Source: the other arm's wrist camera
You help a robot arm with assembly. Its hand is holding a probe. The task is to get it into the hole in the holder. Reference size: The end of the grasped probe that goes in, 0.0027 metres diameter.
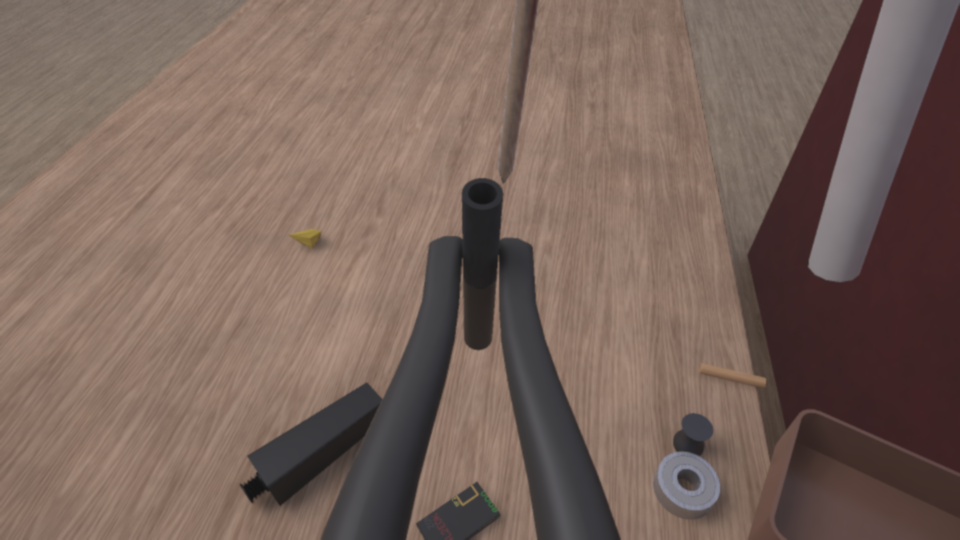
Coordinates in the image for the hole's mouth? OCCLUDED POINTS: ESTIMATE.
(482, 193)
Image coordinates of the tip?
(503, 182)
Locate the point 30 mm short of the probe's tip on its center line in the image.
(523, 29)
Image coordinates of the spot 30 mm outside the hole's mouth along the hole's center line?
(486, 55)
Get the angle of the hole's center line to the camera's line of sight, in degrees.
41°
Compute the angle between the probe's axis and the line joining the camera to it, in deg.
40°
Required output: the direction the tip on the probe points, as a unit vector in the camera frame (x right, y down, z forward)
[-0.05, 0.52, 0.85]
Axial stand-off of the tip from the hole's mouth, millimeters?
8.3 mm
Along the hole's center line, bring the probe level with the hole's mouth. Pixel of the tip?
(501, 213)
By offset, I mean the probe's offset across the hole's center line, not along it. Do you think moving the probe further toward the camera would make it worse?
Yes
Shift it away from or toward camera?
Away
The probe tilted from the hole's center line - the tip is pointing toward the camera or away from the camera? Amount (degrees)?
away, 2°
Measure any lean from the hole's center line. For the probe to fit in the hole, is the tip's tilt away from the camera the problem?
Yes
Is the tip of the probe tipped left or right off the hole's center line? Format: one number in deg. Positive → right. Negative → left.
-2
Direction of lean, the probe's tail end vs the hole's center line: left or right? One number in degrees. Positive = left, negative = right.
-2
